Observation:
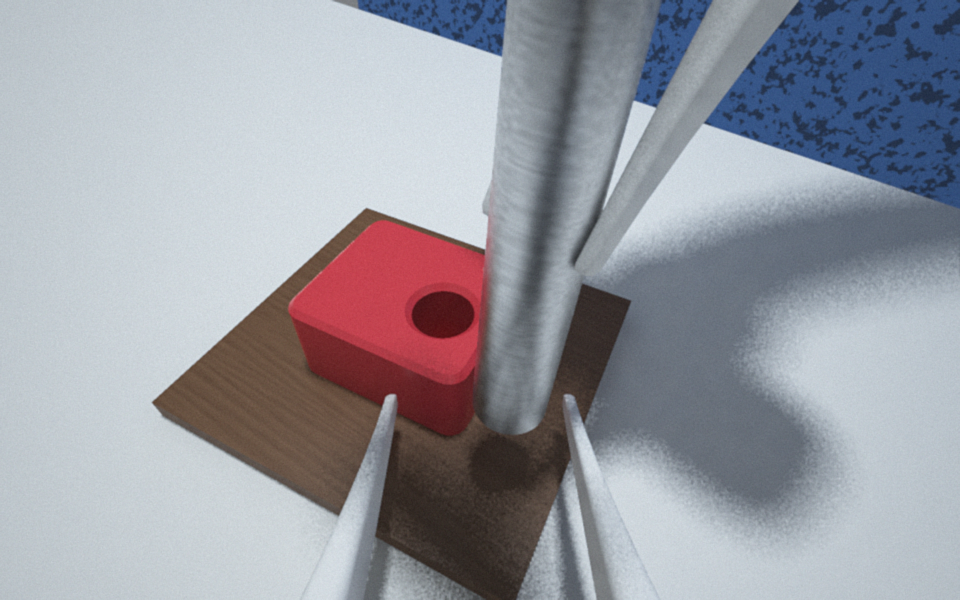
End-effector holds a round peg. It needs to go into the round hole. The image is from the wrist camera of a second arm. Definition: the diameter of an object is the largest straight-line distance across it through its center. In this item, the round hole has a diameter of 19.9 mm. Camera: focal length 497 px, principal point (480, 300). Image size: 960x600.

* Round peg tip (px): (509, 401)
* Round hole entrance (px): (443, 309)
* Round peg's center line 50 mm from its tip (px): (535, 255)
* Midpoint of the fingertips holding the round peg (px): (535, 243)
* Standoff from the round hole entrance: 2.8 mm
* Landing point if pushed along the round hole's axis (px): (508, 406)
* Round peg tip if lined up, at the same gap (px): (442, 303)
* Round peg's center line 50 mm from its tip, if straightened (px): (529, 260)
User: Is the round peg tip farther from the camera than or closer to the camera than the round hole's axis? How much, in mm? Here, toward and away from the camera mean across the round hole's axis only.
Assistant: Closer, 33.9 mm
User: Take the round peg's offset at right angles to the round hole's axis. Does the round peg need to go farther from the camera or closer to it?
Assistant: Farther from the camera, by 33.9 mm.
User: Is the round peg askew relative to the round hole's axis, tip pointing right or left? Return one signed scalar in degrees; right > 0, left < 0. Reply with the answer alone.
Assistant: -1
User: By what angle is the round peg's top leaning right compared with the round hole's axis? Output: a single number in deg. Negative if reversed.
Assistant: 1
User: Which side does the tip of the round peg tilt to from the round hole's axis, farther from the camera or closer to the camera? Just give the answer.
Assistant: Closer
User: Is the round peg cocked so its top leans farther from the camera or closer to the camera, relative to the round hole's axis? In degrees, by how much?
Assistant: Farther, 2°
